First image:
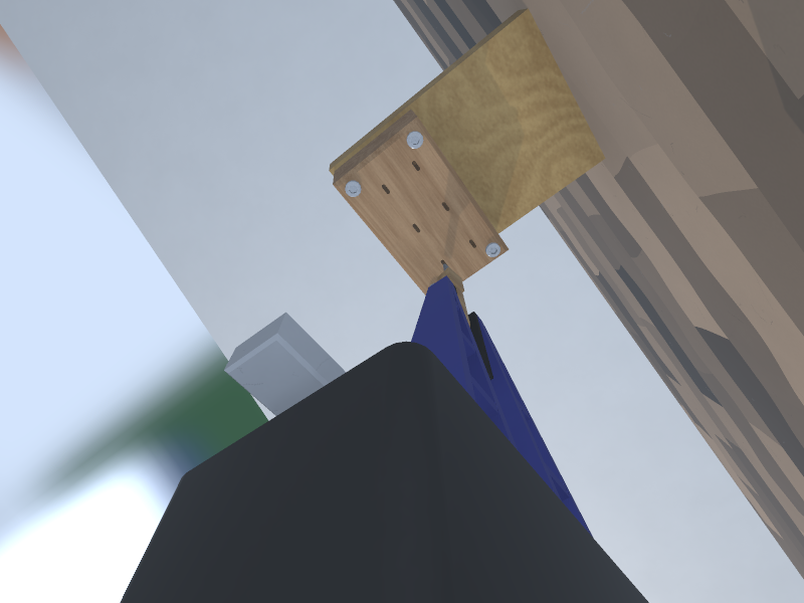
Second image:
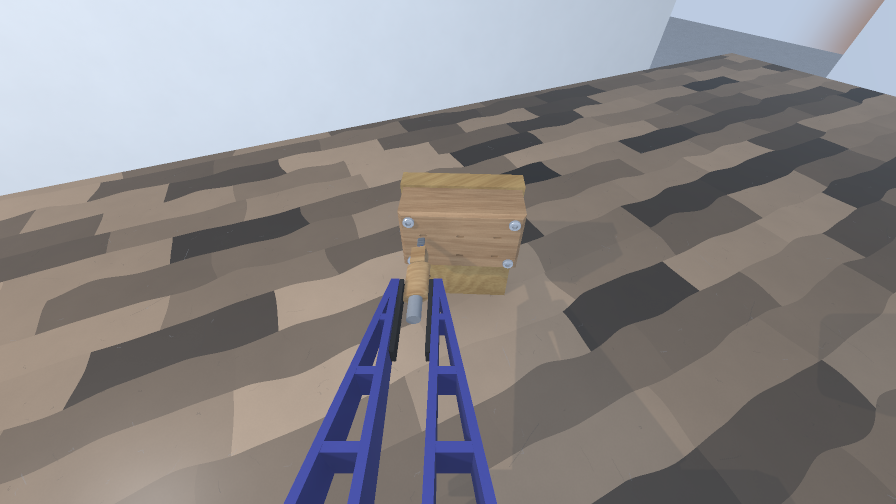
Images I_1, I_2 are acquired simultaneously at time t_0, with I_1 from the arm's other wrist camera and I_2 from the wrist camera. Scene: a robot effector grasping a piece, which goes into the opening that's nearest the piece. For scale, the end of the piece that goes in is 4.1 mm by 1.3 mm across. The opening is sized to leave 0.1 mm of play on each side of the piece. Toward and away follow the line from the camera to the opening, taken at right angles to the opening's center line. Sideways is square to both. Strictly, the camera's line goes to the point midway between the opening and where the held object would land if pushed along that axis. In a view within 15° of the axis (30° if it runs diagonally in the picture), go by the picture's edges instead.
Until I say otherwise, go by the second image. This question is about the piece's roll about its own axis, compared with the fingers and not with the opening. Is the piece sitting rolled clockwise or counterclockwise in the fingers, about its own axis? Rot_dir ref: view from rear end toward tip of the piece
counterclockwise
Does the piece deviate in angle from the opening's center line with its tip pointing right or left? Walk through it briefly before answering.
Tip at (421, 238)
50 mm back along its center line: (414, 312)
If it were straight, that would be at (409, 318)
The difference has a component of 3.9 px right
At about 2.35 px/mm, that's 3.9 / 2.35 = 1.7 mm
Its rear end leans asin(1.7 / 50) = 2° that way, so its tip points left
So: left
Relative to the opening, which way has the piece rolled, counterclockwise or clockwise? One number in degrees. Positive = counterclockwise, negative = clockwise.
11
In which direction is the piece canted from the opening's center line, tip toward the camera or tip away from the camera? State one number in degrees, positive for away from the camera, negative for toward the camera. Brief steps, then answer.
If it were straight, the piece would be seen about 44° from end-on
It's seen about 39° from end-on
Its rear end leans 44 - 39 = 5° toward the camera, so its tip points away from the camera
So: 5
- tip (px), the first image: (446, 267)
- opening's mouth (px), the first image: (444, 264)
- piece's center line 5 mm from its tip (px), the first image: (447, 272)
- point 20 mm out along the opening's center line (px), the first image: (453, 285)
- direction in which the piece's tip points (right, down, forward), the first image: [0.00, -0.49, 0.87]
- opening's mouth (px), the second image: (423, 235)
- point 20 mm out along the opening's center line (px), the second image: (419, 262)
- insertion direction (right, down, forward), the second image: [0.05, -0.71, 0.70]
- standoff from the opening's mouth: 2.1 mm
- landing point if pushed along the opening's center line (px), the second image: (421, 236)
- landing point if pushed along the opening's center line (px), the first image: (446, 265)
